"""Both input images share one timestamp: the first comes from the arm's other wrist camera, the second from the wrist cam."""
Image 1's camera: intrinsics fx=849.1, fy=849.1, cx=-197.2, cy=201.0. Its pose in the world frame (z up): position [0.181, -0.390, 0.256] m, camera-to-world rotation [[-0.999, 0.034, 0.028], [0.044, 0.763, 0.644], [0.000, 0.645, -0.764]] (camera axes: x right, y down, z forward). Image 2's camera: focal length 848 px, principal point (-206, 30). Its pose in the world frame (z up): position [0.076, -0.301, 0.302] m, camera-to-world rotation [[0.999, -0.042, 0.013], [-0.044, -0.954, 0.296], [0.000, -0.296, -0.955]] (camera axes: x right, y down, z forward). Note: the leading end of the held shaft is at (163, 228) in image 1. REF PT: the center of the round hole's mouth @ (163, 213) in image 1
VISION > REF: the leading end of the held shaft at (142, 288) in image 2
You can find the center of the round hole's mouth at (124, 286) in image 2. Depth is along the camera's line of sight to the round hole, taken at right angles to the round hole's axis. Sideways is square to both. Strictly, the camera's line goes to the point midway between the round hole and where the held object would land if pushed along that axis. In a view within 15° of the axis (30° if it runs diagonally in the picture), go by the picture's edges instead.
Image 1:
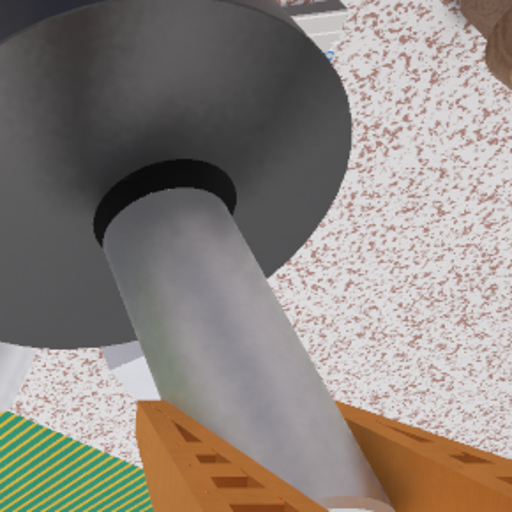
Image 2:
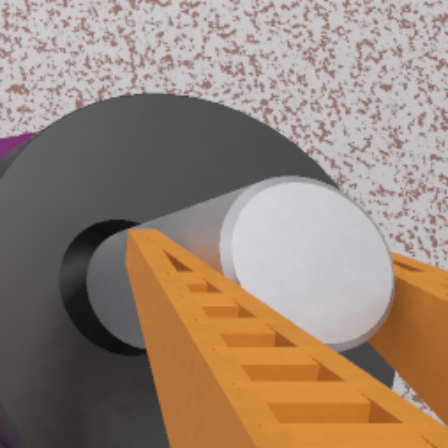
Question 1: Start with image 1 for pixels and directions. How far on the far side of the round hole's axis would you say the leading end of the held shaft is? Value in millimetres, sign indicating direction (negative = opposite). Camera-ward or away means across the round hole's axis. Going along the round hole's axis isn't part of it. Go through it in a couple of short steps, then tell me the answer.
Image 1: leading end at (163, 228), round hole at (163, 213)
Image 2: leading end at (142, 288), round hole at (124, 286)
Let g be the gap along the axis, d the offset away from image 1's camera, and s the offset to the right in image 1
s ≈ -1.0 mm
In image 1 it looks 2.0 mm out along the axis: 0.72 g + 0.69 d = 2.0
In image 2 it looks 0.4 mm across the axis (down is positive): -0.85 d + 0.52 s = 0.4
Solving: g = 3.8 mm, d = -1.1 mm
So: -1.1
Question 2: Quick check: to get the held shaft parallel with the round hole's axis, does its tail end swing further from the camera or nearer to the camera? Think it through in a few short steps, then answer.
If it were straight, the held shaft would be seen about 47° from end-on
It's seen about 50° from end-on
Its tail end leans 50 - 47 = 3° further from the camera, so its leading end points nearer to the camera
So: Nearer
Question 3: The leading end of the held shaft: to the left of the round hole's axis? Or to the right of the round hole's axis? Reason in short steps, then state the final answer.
Leading end at (163, 228), round hole at (163, 213)
Gap along the axis ≈ 3.8 mm
Pushed straight in, it lands at (155, 212)
Its miss has a component of 7.0 px to the left
Scale that way ≈ 6.96 px/mm
Offset = 7.0 / 6.96 = 1.0 mm
So: Left
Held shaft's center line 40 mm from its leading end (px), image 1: (276, 473)
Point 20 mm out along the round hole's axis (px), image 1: (211, 310)
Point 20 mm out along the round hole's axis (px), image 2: (177, 284)
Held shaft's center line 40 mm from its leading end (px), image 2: (270, 267)
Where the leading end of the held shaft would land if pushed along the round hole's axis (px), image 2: (133, 288)
